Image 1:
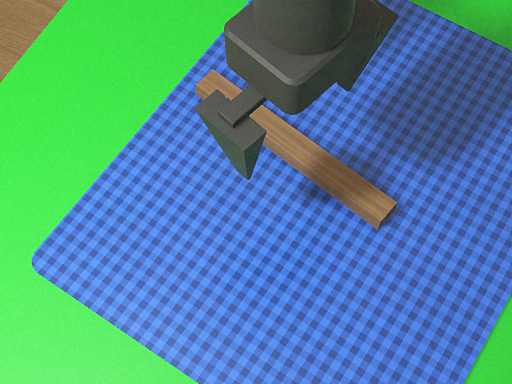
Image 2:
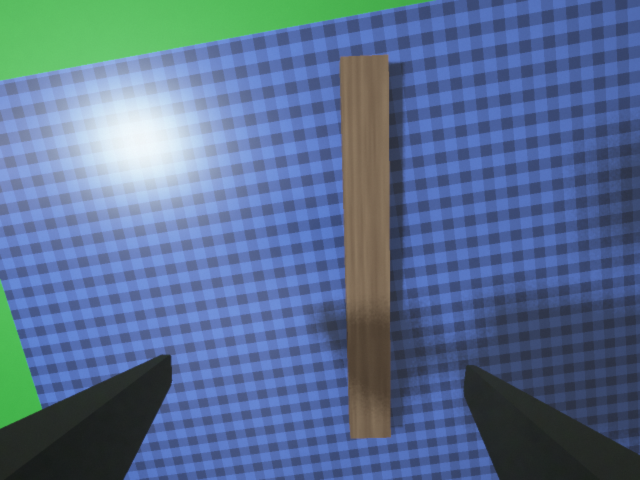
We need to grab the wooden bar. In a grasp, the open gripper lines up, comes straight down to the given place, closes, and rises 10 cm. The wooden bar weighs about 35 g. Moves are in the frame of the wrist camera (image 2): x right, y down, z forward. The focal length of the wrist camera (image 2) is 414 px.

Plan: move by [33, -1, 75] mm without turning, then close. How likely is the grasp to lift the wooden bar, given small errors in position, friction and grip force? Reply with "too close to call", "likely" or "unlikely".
likely

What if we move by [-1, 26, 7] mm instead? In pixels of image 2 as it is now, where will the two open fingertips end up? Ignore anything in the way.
[177, 438] and [455, 448]

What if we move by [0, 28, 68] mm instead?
[221, 382] and [416, 389]

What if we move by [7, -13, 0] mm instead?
[193, 330] and [486, 340]

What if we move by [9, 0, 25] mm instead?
[217, 348] and [464, 357]

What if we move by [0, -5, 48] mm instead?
[210, 323] and [426, 331]

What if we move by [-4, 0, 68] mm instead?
[213, 325] and [408, 332]
